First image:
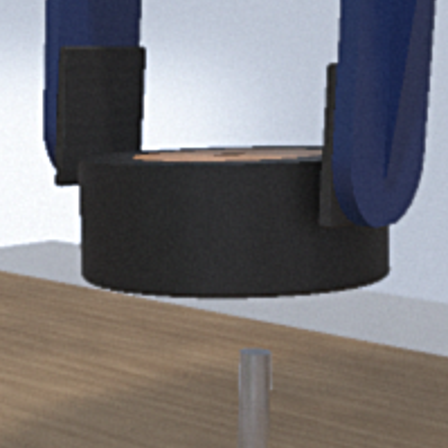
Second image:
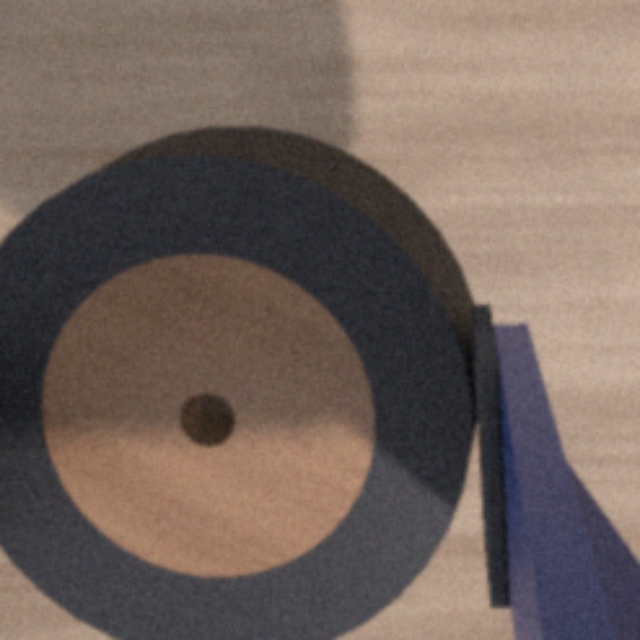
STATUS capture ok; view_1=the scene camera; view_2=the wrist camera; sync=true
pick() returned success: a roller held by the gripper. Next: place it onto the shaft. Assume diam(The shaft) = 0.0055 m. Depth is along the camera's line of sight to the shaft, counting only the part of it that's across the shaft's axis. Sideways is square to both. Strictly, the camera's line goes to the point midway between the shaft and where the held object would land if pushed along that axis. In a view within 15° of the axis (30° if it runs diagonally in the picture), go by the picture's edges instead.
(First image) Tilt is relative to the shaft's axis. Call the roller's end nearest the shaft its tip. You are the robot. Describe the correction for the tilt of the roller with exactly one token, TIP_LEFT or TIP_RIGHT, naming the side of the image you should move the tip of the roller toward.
TIP_LEFT
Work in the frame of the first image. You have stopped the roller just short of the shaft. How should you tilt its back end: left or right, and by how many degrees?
Right, 3°
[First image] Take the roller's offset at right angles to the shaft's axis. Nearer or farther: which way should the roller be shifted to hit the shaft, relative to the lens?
Nearer
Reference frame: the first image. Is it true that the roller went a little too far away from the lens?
Yes
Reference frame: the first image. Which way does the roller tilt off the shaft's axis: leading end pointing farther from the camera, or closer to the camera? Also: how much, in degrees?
closer, 2°
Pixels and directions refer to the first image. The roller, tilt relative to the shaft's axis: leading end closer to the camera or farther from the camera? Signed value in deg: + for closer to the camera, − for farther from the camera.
2
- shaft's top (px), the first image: (255, 351)
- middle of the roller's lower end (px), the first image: (233, 275)
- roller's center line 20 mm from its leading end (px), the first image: (230, 164)
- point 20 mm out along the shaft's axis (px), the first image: (258, 238)
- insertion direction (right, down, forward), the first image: [-0.01, 1.00, 0.06]
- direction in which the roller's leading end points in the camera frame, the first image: [0.03, 1.00, 0.03]
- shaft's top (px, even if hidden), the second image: (327, 364)
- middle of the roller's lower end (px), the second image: (248, 362)
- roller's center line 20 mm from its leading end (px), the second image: (211, 414)
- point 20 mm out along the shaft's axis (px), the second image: (310, 412)
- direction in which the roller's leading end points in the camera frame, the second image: [0.08, -0.29, 0.96]
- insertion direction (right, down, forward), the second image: [0.02, -0.28, 0.96]
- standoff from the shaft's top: 12.0 mm
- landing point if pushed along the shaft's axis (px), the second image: (262, 336)
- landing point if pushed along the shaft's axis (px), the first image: (231, 341)
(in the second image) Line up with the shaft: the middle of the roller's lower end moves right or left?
right
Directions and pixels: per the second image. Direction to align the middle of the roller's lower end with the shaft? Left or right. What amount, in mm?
right, 8.6 mm
